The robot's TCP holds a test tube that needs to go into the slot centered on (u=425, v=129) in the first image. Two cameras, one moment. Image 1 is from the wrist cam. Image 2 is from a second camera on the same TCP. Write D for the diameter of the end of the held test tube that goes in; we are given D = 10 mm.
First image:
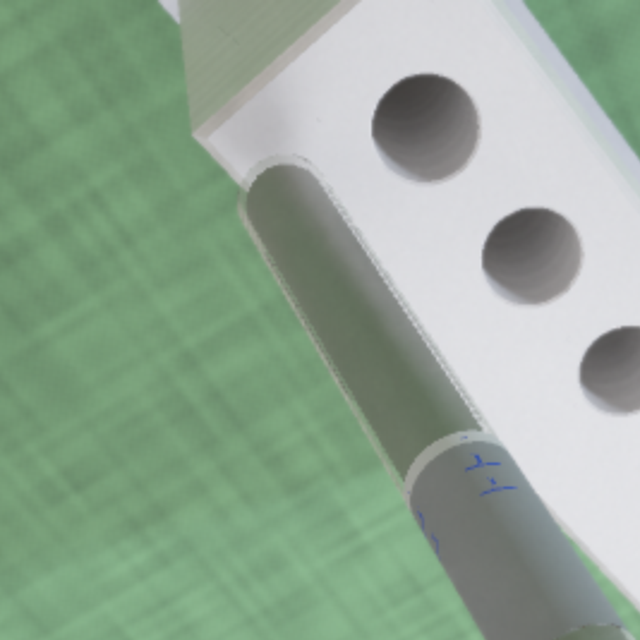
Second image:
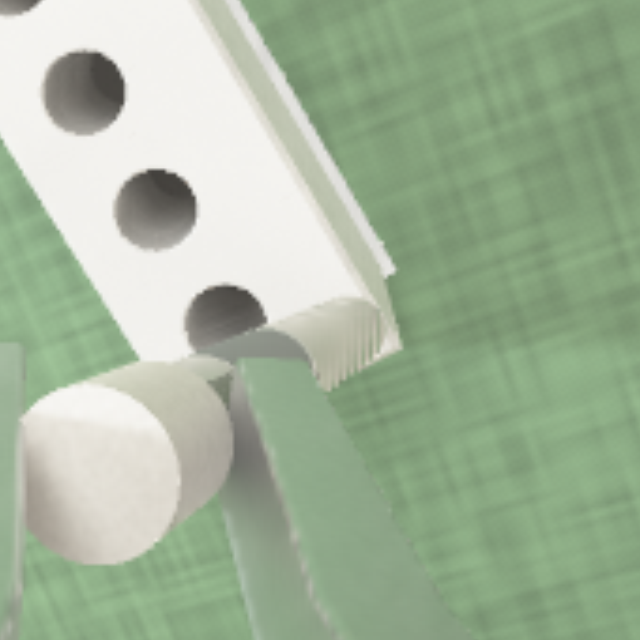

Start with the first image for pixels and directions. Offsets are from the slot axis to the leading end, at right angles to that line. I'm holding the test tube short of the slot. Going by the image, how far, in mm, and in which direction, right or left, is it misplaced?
17.1 mm, left

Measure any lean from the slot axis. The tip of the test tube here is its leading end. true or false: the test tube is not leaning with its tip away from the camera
true

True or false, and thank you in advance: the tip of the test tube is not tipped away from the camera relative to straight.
True

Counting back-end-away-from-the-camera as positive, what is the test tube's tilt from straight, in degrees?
11 degrees

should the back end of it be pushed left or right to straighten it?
left
